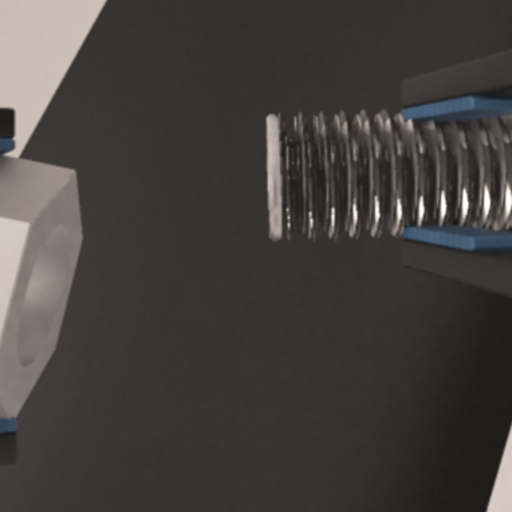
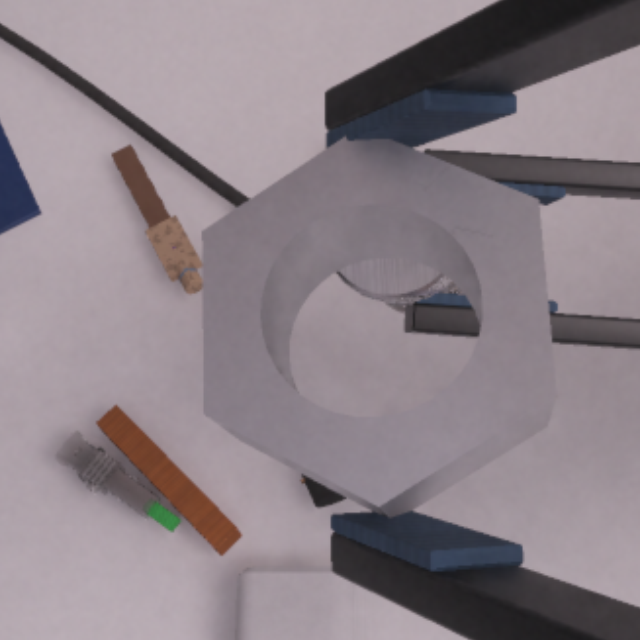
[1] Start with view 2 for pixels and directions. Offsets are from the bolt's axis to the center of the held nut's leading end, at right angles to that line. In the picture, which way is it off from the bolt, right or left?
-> right
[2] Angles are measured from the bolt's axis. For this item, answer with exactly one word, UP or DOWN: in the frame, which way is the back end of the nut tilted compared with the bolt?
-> UP
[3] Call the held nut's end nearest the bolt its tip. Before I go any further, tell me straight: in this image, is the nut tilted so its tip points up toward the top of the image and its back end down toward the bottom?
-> No
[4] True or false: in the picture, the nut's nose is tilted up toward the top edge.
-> False
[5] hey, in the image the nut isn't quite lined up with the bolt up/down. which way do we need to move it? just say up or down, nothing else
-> up
